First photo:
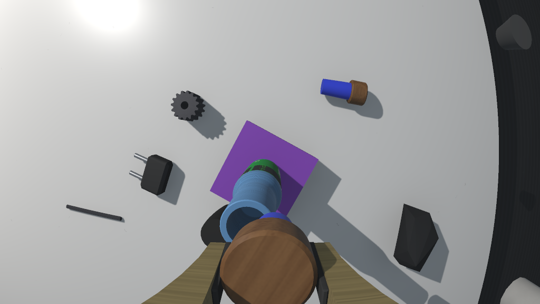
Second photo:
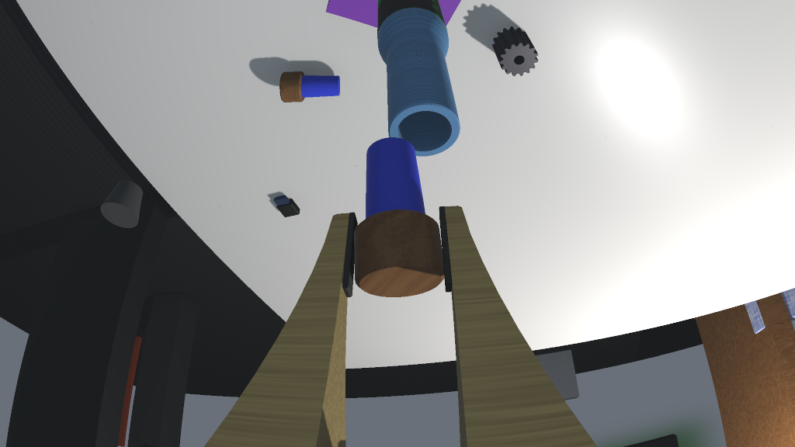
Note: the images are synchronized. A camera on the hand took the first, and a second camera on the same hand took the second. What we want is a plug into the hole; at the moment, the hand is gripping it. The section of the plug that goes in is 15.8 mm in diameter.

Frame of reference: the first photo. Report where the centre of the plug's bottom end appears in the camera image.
(274, 231)
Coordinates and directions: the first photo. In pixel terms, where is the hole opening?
(247, 227)
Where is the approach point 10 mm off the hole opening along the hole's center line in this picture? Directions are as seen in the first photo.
(244, 236)
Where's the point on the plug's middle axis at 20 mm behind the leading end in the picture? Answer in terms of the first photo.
(271, 248)
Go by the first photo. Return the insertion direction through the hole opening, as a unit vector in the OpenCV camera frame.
[0.02, -0.07, 1.00]
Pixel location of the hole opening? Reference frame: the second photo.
(424, 132)
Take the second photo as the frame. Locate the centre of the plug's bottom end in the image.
(390, 153)
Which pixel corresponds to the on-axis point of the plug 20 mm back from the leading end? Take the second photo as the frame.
(395, 211)
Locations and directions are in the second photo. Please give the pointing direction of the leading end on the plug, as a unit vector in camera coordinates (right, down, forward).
[-0.07, -0.86, 0.50]
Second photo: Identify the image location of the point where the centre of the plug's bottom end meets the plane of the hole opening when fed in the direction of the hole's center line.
(390, 137)
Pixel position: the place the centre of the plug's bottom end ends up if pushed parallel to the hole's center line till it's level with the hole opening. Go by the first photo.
(274, 225)
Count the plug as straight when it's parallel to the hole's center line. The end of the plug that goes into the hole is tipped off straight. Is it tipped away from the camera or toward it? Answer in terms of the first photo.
away
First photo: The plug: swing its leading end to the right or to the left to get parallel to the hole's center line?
Left
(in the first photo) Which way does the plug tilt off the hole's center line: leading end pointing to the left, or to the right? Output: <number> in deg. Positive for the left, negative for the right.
-2
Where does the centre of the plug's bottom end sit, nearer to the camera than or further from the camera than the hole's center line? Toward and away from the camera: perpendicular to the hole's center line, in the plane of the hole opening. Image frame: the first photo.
Nearer
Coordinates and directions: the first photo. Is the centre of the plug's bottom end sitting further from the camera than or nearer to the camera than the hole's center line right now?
Nearer
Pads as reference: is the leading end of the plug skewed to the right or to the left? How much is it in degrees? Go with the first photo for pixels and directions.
Right, 3°
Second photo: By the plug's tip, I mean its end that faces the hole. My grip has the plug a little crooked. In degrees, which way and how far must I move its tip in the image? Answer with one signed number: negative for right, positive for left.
-2°
